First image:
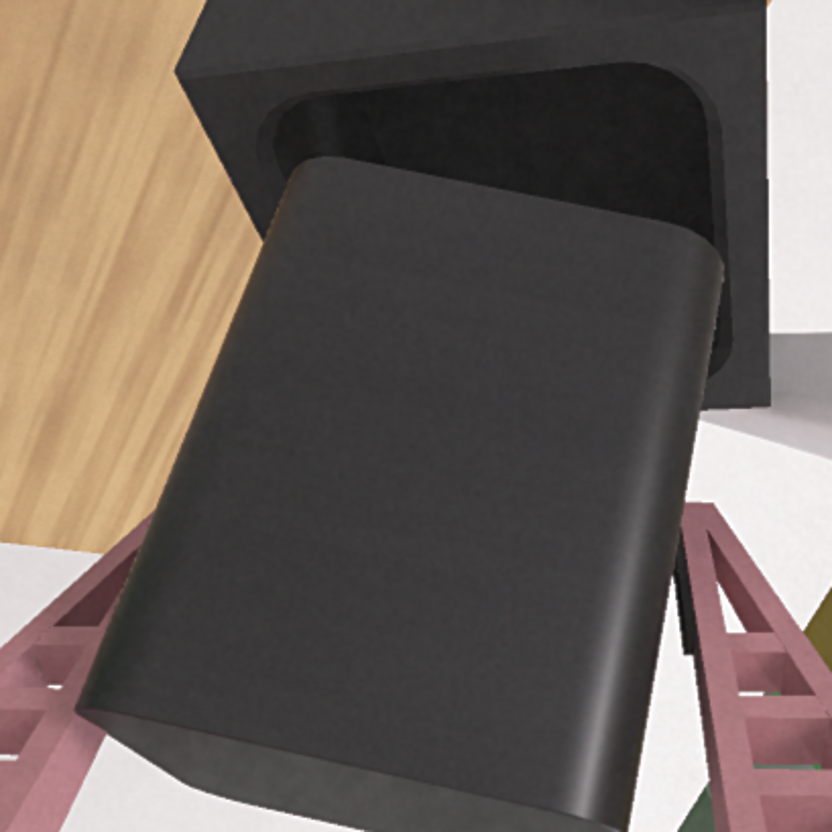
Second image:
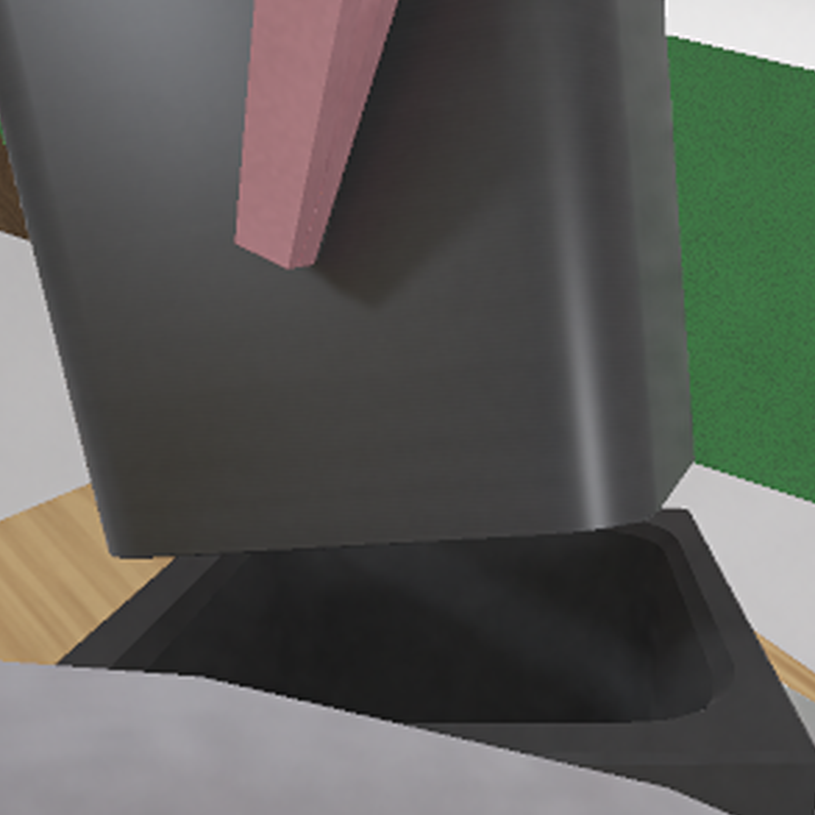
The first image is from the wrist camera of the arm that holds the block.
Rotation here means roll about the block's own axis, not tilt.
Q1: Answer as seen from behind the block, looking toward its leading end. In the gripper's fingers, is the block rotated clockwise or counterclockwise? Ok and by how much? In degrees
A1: 4° clockwise
